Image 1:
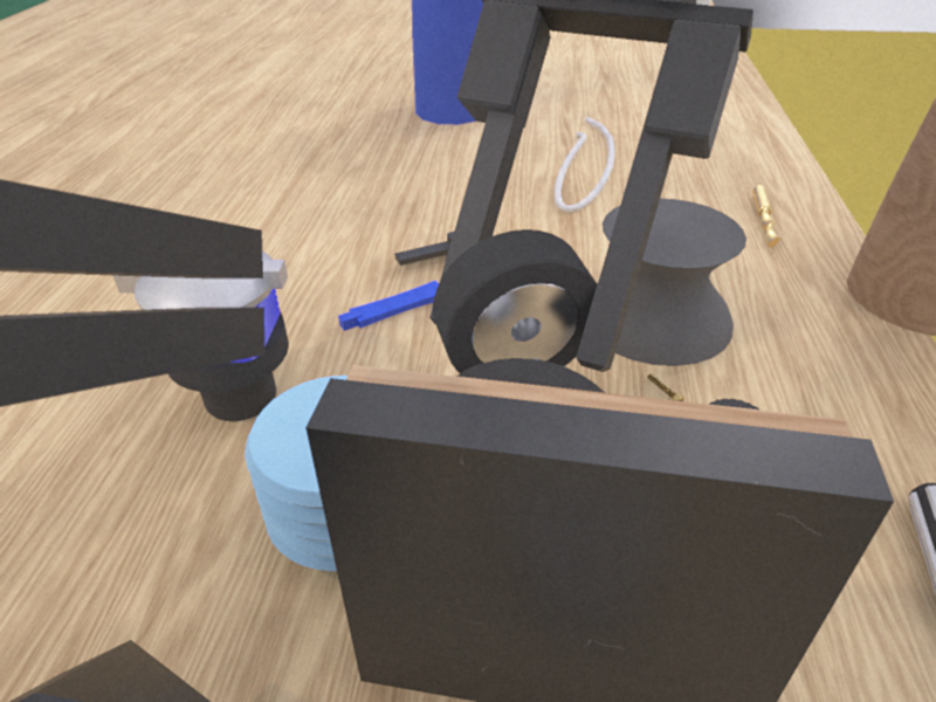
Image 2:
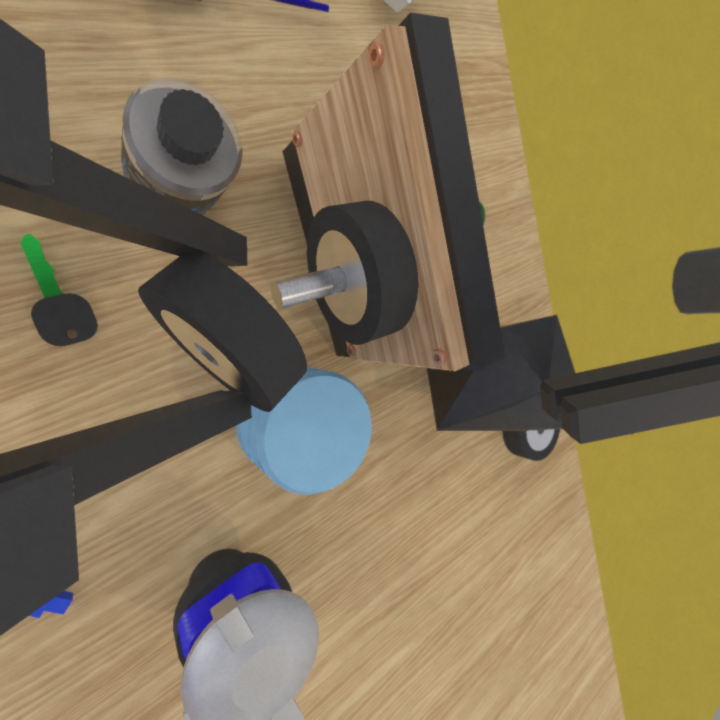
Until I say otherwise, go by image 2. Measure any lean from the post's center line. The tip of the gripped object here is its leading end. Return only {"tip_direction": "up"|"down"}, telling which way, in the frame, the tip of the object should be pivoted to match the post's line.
{"tip_direction": "down"}

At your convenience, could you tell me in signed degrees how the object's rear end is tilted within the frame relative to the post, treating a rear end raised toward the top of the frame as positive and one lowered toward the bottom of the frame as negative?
-26.0°

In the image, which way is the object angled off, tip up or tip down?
Tip up

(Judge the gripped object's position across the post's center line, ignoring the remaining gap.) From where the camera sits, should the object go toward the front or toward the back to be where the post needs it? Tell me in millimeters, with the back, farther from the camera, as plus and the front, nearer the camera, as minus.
+4.8 mm

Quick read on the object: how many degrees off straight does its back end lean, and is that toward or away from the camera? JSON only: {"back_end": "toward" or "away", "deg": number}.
{"back_end": "toward", "deg": 4.0}

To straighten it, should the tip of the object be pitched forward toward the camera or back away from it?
The tip should be pitched forward toward the camera.

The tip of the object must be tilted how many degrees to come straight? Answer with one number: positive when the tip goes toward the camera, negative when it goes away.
+4.0°

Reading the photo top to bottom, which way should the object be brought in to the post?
Toward the top

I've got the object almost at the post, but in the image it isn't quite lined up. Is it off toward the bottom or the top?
bottom
